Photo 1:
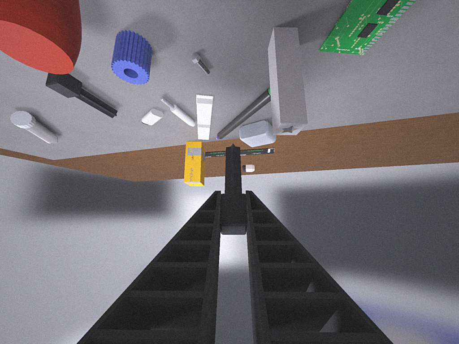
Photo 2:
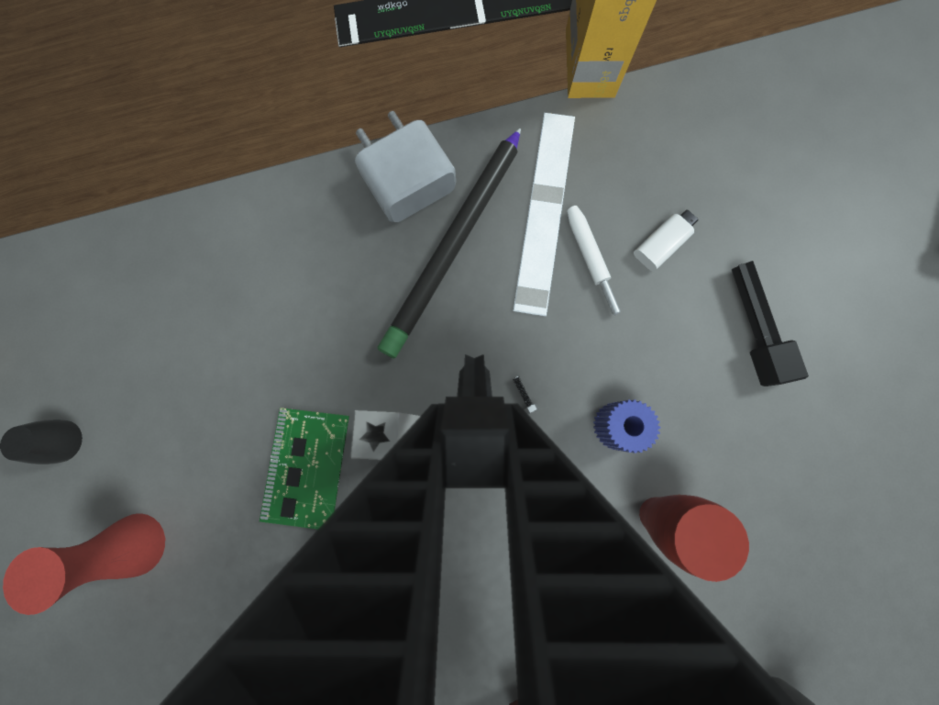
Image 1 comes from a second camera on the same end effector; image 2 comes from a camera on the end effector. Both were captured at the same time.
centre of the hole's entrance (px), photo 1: [289, 129]
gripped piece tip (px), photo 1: [233, 148]
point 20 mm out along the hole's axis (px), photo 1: [291, 162]
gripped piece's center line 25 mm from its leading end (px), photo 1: [233, 176]
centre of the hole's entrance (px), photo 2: [374, 435]
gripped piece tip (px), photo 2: [474, 366]
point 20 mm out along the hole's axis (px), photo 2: [358, 436]
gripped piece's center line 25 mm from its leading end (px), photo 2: [474, 395]
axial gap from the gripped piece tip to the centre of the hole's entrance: 3.3 mm
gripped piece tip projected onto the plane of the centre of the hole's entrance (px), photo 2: [474, 367]
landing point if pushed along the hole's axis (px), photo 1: [233, 144]
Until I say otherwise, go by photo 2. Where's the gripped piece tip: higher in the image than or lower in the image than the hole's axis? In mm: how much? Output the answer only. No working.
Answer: 22.7 mm higher
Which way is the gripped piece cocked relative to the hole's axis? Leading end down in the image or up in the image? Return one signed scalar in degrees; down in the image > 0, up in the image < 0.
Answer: -26
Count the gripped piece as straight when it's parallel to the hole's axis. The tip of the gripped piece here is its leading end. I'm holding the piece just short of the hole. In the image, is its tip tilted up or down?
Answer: Up
